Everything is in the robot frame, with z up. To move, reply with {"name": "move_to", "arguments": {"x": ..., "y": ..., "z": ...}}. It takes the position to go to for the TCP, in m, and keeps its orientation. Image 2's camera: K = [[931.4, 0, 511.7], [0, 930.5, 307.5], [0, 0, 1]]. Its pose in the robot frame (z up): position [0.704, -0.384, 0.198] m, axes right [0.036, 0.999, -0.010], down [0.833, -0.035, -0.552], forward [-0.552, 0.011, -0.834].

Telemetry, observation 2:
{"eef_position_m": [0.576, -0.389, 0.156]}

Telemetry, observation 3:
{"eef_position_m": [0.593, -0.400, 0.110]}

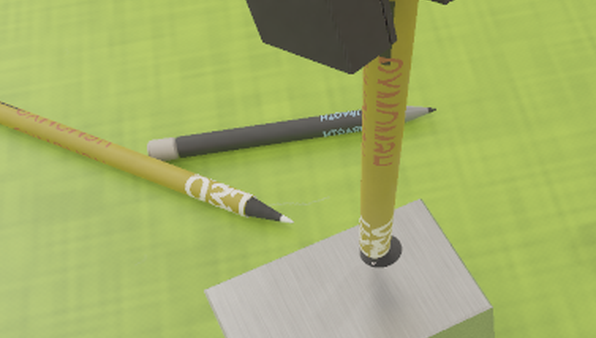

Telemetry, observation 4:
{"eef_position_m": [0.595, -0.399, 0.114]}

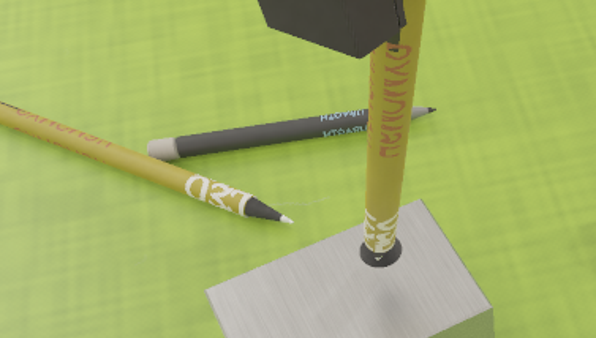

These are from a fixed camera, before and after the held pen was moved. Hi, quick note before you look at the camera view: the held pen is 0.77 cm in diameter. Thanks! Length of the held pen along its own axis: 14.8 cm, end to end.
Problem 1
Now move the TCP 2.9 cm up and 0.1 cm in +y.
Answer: {"name": "move_to", "arguments": {"x": 0.595, "y": -0.398, "z": 0.143}}
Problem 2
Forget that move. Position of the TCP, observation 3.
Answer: [0.593, -0.400, 0.110]
